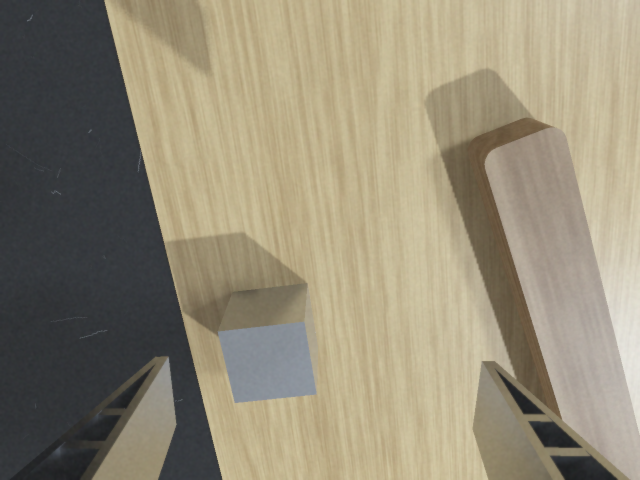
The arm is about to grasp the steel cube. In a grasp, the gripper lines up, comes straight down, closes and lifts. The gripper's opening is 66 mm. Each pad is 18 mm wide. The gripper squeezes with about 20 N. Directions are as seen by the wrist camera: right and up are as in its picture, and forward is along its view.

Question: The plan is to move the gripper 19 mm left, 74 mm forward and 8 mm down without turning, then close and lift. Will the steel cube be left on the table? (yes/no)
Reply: no

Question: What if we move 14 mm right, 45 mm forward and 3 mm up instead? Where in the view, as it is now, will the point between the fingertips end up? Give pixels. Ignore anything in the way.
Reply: (369, 341)

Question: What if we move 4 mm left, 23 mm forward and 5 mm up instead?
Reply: (307, 347)

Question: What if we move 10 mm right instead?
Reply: (371, 393)

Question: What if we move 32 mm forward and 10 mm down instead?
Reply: (323, 395)

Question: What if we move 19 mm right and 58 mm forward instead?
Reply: (381, 341)

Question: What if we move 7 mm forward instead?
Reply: (324, 384)

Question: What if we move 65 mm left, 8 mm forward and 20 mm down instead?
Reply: (43, 471)

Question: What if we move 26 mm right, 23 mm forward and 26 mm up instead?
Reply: (424, 268)
